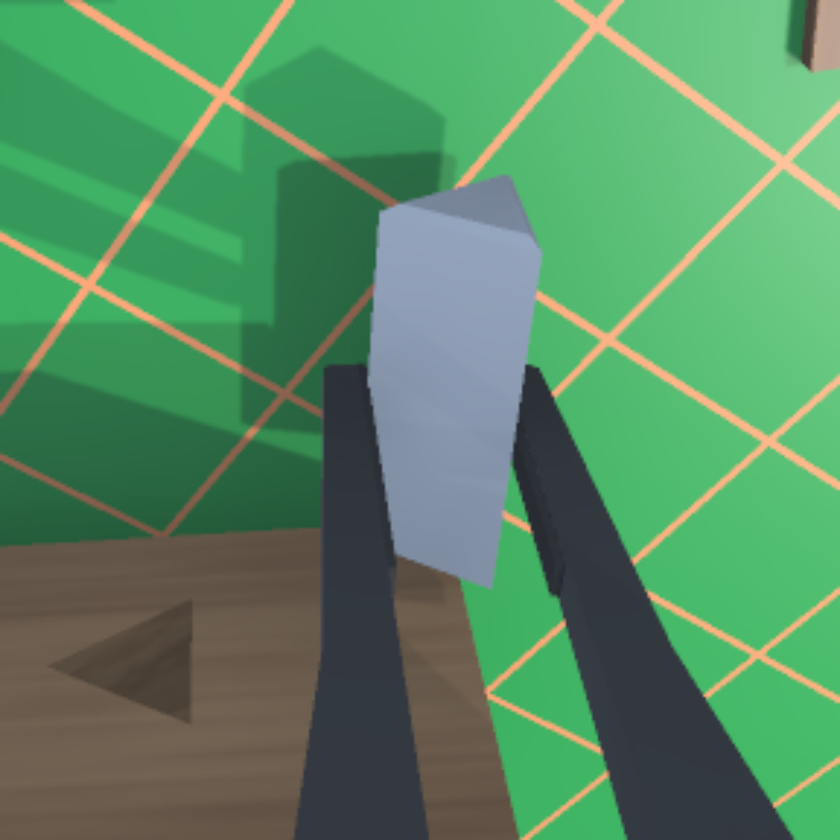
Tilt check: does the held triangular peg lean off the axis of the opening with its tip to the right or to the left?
left
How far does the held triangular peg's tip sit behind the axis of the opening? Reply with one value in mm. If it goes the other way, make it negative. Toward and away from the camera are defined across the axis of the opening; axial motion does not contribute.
11.9
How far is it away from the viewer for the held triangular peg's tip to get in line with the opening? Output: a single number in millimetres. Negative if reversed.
-11.9
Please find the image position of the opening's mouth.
x=143, y=660
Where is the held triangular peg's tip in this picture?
x=438, y=546
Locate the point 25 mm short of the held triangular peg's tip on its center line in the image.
x=454, y=404
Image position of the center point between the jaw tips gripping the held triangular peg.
x=428, y=375
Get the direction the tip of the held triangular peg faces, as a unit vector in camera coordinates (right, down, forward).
[0.00, 0.83, 0.56]
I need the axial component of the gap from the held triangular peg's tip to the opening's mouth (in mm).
7.9
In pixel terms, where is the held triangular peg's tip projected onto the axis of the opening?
x=136, y=620
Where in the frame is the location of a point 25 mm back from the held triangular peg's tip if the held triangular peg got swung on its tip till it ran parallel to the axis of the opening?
x=442, y=405
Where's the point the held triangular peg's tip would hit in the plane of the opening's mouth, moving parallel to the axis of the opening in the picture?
x=437, y=586
